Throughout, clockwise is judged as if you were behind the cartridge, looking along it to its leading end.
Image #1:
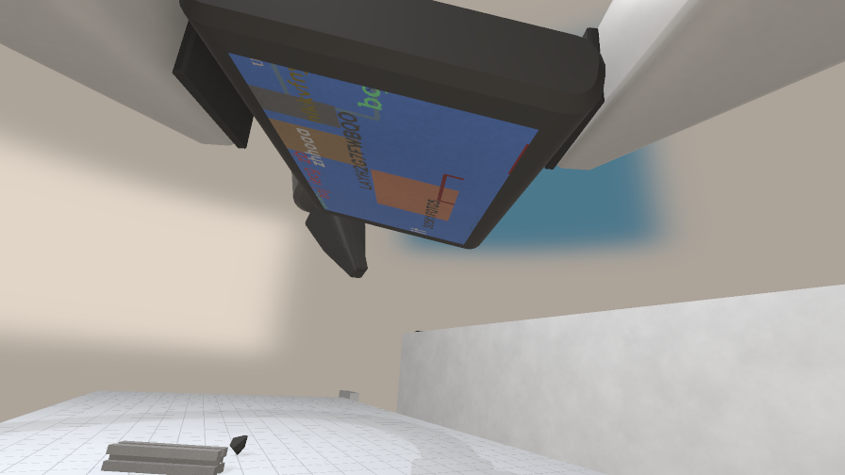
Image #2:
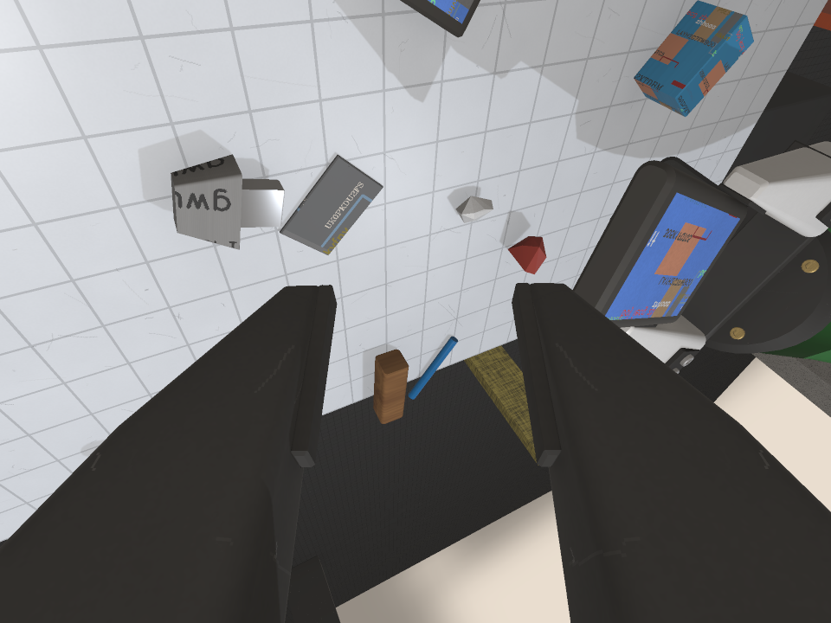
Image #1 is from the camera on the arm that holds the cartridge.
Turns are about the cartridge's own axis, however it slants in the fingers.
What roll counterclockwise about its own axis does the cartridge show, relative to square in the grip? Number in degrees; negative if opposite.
-10

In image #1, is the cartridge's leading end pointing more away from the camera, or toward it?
Away
